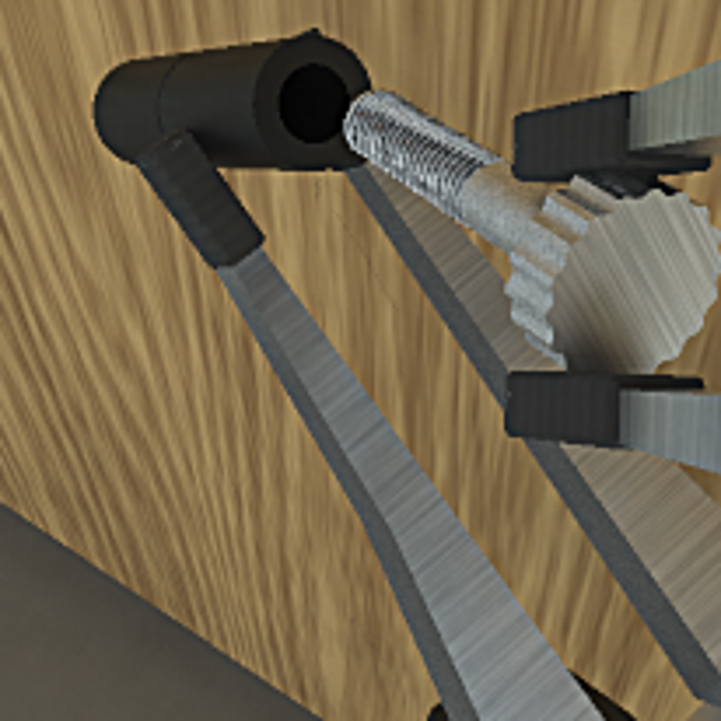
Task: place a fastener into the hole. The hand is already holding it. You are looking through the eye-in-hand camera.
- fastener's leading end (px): (373, 121)
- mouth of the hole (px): (314, 103)
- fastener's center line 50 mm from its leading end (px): (624, 282)
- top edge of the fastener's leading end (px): (377, 88)
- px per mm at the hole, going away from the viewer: 7.6
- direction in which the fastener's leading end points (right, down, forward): [-0.41, -0.45, 0.79]
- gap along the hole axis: 10.6 mm
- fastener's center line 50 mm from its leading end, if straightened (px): (630, 114)
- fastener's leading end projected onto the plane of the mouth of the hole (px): (334, 122)

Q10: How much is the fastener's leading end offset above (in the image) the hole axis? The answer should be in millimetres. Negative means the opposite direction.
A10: -2.2

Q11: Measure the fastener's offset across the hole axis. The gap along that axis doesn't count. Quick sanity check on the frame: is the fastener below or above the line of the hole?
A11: Below

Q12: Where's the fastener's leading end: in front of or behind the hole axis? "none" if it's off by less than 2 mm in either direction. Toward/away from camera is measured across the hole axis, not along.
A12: behind

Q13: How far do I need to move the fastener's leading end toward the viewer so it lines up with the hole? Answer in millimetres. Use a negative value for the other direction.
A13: 2.5

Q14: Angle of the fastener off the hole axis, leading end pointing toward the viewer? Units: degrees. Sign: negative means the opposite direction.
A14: 1.4
